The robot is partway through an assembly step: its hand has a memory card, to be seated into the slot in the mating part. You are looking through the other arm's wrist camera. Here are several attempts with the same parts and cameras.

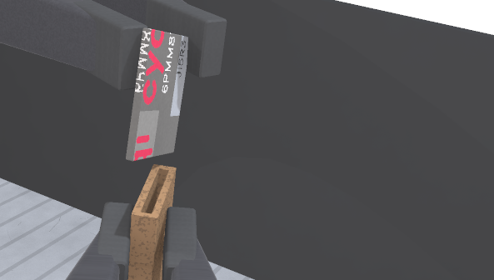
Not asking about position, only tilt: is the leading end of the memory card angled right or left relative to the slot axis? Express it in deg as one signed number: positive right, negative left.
-3

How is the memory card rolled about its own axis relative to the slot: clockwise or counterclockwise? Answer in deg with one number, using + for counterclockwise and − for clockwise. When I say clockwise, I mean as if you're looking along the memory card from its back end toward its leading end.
-17

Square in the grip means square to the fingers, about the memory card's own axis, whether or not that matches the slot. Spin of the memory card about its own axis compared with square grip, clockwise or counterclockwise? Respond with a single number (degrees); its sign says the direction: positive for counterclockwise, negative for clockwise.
26

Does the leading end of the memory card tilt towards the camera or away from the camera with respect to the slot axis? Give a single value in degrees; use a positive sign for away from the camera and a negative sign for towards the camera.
-16

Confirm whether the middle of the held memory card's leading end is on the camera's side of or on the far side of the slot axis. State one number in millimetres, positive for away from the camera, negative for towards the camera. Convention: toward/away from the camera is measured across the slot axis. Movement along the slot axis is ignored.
6
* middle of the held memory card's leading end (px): (151, 156)

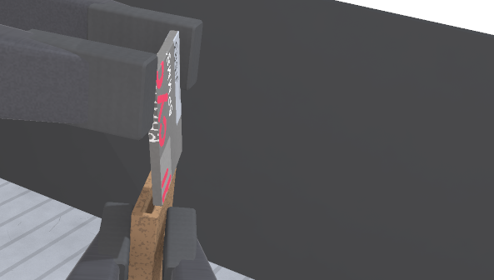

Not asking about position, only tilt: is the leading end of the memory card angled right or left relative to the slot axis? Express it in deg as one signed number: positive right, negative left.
7

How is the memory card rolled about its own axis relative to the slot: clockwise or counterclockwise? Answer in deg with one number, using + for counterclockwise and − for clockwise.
-2

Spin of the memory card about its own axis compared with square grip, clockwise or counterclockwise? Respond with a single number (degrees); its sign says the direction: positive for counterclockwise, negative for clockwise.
6

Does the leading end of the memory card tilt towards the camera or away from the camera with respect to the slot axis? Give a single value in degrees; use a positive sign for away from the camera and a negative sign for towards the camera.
7

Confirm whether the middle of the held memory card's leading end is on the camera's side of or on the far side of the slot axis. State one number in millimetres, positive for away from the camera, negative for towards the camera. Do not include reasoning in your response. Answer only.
-10
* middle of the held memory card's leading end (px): (168, 176)

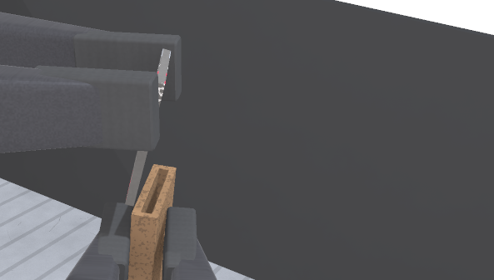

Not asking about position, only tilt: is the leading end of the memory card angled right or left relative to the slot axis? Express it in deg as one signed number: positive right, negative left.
-9

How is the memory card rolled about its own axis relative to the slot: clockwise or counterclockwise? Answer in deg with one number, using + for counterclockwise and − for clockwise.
7

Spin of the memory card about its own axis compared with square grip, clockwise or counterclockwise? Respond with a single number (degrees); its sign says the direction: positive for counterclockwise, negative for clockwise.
7

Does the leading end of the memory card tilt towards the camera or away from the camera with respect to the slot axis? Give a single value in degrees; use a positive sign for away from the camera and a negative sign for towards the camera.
2

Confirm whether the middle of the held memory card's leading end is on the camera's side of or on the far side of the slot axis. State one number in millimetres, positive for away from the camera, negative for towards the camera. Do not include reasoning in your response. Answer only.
-2
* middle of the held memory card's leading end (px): (134, 181)

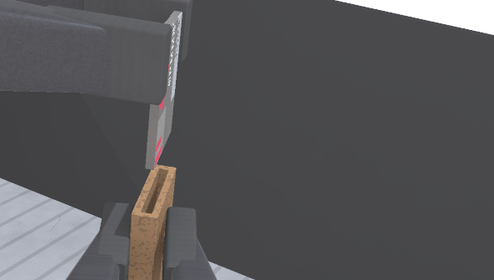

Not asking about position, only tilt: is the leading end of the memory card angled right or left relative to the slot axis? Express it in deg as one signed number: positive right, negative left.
0

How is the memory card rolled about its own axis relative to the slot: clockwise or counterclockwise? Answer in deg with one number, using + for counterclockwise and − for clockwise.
0

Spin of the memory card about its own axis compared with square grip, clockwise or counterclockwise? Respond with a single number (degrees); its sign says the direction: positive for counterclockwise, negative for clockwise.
0

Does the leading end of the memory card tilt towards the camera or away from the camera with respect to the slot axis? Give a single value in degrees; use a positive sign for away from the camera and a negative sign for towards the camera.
0

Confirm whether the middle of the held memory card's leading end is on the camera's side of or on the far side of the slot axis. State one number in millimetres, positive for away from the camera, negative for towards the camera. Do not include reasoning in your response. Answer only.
0
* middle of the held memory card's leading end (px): (158, 149)

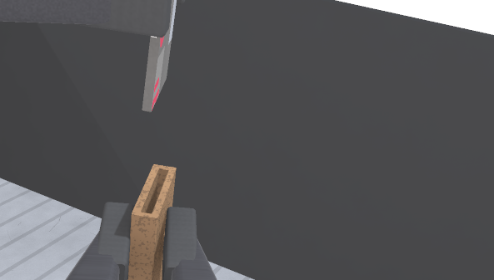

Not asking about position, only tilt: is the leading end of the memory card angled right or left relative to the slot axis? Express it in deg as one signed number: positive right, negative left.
-2

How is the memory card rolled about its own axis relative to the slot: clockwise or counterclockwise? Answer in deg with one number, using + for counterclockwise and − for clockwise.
2

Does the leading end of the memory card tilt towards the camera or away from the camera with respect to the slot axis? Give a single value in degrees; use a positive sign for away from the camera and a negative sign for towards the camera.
0

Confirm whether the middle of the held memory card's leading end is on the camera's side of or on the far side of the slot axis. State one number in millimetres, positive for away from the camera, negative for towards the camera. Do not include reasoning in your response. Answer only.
0
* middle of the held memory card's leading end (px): (155, 93)

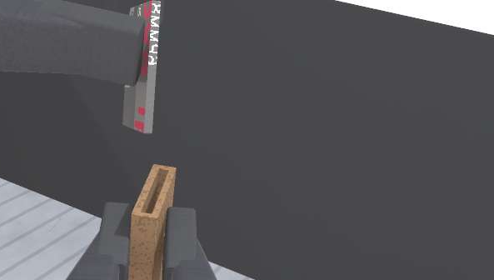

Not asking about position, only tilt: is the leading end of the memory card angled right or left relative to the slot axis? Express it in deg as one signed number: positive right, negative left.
1

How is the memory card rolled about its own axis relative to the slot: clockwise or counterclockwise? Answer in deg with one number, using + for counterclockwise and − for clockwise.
25

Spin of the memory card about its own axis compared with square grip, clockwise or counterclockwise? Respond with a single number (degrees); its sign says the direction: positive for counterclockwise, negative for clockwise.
28

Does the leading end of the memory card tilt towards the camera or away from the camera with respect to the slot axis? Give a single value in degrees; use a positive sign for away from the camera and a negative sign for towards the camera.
-19

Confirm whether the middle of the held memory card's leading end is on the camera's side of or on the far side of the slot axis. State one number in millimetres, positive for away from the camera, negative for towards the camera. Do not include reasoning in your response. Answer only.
11
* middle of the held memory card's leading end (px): (136, 129)

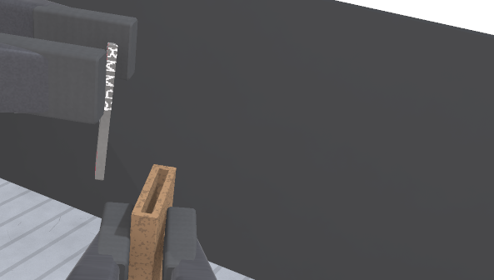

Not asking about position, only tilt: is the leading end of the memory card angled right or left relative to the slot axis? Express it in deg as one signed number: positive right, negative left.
-3

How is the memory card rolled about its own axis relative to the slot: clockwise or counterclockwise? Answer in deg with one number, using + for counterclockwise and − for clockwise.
14

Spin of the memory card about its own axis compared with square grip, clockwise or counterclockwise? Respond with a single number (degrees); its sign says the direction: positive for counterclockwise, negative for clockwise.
14

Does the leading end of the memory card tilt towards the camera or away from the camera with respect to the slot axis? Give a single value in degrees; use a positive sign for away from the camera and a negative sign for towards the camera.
-15

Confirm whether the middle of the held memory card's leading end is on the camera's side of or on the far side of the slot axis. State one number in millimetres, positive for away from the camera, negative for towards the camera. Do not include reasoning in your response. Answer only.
3
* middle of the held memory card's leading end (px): (99, 169)

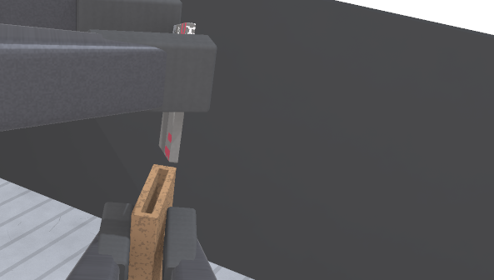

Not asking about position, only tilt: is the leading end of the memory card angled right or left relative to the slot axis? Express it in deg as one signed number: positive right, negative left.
-2

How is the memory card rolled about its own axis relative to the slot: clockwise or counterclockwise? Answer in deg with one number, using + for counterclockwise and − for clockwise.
15

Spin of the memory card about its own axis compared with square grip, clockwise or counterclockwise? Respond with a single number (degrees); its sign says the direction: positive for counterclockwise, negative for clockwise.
-8

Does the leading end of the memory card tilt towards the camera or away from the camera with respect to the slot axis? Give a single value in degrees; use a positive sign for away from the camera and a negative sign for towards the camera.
-17

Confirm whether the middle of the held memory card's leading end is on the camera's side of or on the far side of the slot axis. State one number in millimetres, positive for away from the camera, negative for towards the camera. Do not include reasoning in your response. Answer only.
0
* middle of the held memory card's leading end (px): (167, 154)
